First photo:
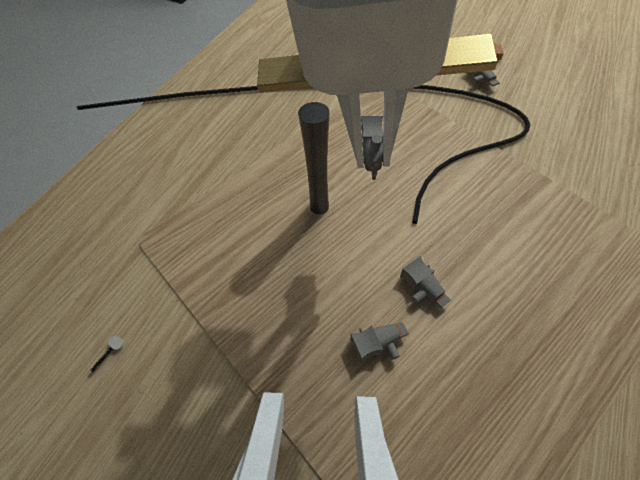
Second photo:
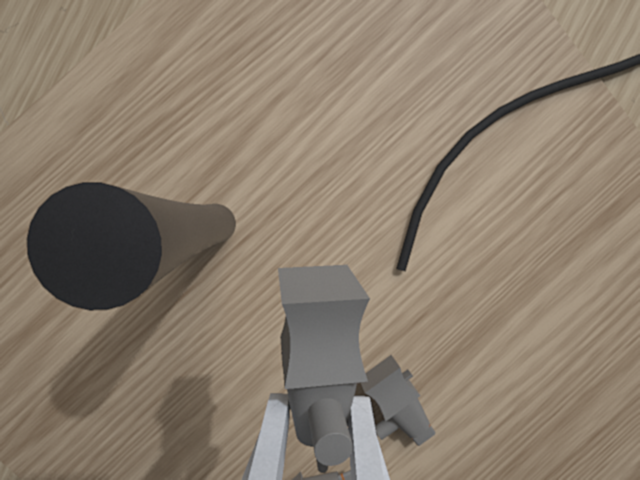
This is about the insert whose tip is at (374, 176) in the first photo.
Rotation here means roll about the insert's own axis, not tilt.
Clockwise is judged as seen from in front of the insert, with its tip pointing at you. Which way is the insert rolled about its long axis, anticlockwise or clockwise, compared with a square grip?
clockwise
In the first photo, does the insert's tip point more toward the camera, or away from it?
toward
